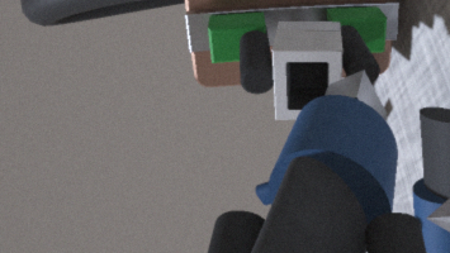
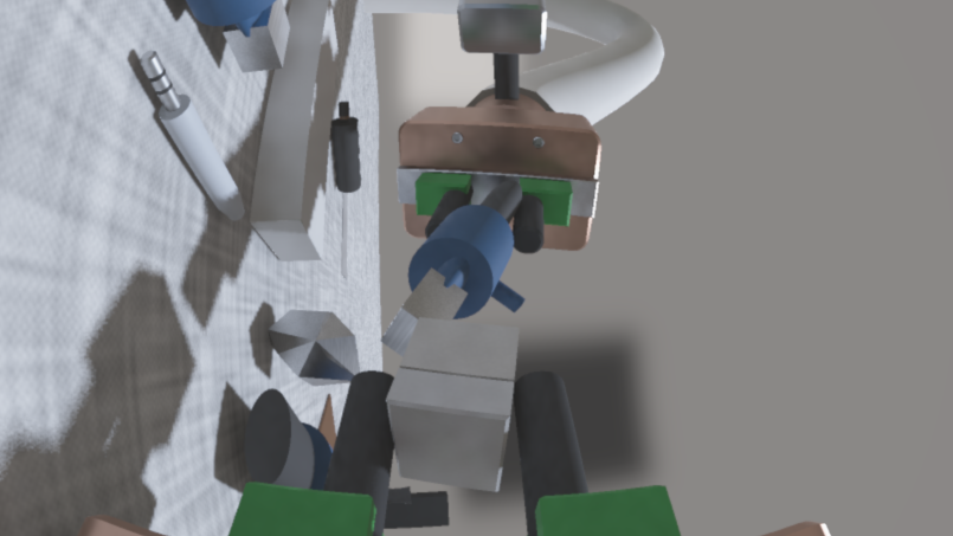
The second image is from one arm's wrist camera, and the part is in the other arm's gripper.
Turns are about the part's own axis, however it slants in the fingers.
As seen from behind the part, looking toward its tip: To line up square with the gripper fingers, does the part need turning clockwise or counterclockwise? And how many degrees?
Clockwise, 30°
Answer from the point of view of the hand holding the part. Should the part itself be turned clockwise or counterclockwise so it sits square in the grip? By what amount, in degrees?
Clockwise, 30°
